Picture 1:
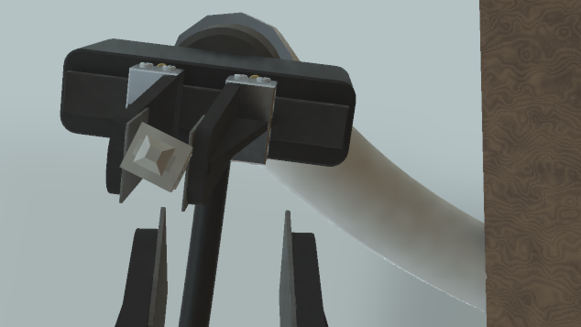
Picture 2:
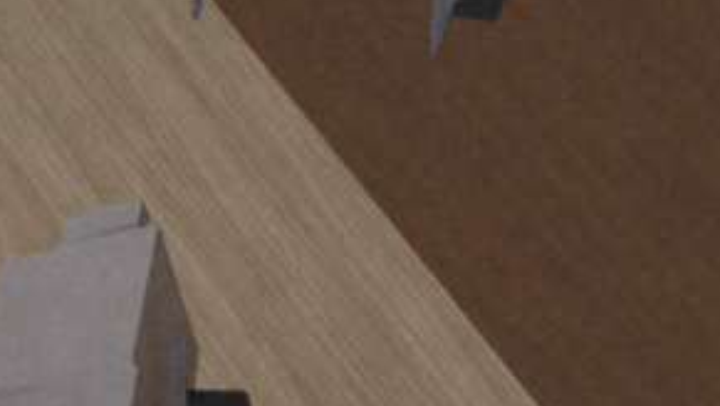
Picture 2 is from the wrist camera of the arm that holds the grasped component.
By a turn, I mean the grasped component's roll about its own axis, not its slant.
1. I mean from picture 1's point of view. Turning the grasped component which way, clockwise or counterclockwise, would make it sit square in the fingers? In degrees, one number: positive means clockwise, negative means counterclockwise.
-19
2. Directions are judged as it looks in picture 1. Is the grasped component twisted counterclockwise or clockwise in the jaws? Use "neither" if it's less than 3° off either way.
clockwise
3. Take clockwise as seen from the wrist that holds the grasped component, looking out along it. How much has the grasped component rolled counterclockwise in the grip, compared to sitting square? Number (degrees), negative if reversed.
19
